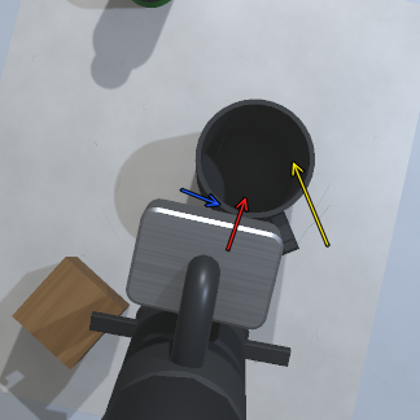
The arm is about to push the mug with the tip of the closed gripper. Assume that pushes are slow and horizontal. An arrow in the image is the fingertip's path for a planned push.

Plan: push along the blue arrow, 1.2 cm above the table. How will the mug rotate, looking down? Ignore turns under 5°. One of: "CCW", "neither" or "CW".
CCW

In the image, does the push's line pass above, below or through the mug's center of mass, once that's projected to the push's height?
Below it

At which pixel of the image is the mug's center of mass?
[253, 175]

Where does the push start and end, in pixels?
From [181, 189] to [218, 204]
